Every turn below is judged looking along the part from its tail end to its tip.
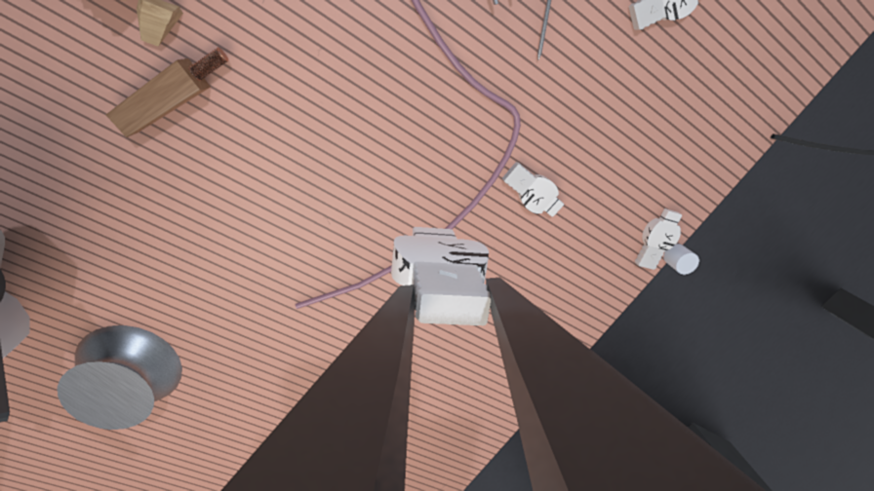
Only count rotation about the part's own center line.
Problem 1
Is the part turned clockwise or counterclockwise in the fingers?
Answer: clockwise
